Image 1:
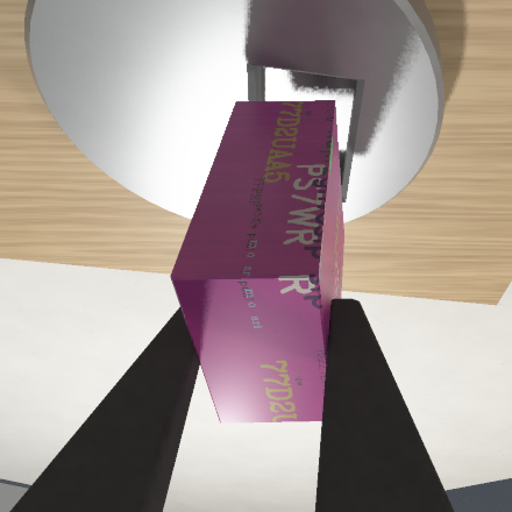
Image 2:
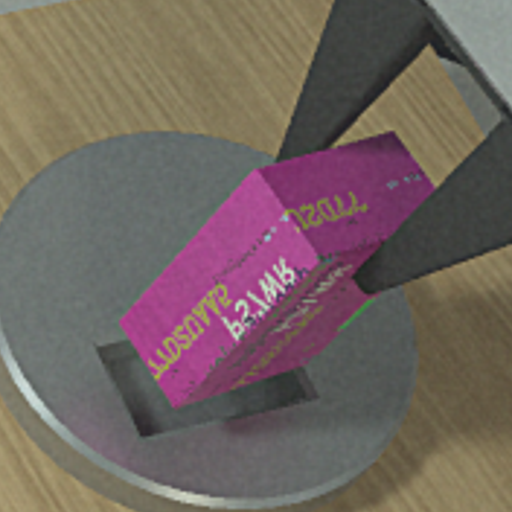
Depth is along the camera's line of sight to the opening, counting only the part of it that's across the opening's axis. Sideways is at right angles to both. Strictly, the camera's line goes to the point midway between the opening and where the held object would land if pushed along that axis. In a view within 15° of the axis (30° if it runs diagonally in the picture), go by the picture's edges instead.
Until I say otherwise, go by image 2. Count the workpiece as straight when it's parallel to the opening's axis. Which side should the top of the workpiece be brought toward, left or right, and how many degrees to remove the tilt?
Left, 8°
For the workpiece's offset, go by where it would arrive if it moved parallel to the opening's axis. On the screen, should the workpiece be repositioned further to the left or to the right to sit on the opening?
It should be repositioned further to the right.
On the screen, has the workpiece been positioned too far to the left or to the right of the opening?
It has been positioned too far to the left.
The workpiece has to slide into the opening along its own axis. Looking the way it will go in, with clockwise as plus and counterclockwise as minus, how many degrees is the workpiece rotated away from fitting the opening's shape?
-9°
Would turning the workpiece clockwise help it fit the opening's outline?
Yes.
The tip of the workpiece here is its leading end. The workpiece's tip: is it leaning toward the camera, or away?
toward
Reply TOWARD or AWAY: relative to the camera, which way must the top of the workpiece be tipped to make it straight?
TOWARD
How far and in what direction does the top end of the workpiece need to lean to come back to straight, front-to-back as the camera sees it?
10° toward the camera
